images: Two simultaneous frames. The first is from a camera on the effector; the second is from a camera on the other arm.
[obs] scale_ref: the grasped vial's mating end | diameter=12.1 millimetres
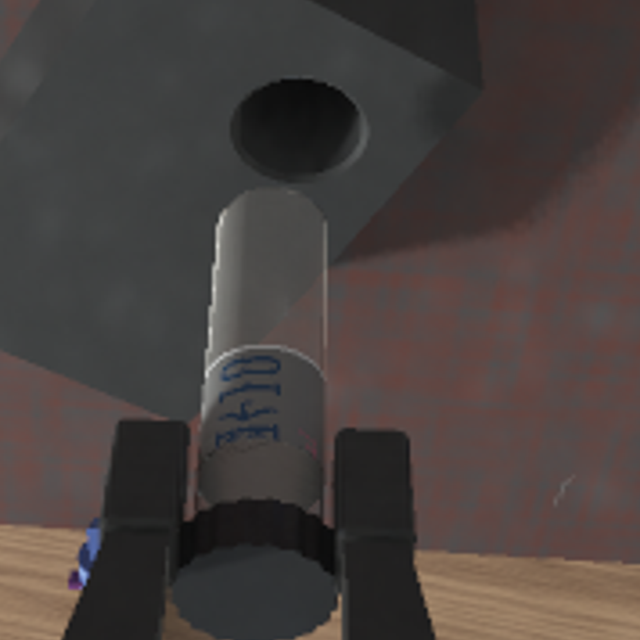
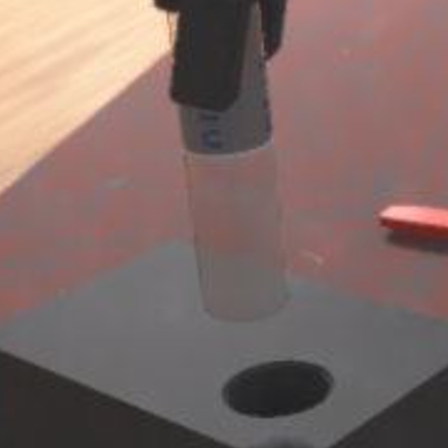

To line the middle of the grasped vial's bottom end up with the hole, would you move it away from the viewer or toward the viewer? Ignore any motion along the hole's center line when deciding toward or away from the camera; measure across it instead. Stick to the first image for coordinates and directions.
Toward
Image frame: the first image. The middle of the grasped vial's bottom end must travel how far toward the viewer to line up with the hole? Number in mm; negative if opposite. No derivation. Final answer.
4.0
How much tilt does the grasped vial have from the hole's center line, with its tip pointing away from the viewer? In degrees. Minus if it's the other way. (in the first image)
0
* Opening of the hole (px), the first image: (299, 131)
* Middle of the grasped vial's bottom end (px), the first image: (273, 224)
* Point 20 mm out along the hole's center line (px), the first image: (295, 252)
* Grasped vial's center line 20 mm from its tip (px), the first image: (266, 357)
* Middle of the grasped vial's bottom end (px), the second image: (246, 304)
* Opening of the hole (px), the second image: (278, 387)
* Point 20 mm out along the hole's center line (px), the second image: (263, 255)
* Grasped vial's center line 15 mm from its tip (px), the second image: (235, 204)
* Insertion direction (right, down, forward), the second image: [0.08, 0.95, 0.29]
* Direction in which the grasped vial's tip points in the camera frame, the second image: [0.08, 0.95, 0.29]
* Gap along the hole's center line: 11.4 mm
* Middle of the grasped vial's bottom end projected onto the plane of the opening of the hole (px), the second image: (255, 378)
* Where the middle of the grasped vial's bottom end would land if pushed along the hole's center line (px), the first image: (276, 157)
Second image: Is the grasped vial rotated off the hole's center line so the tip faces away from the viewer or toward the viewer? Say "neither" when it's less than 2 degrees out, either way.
neither
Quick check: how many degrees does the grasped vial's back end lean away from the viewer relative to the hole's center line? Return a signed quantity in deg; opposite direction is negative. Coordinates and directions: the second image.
0
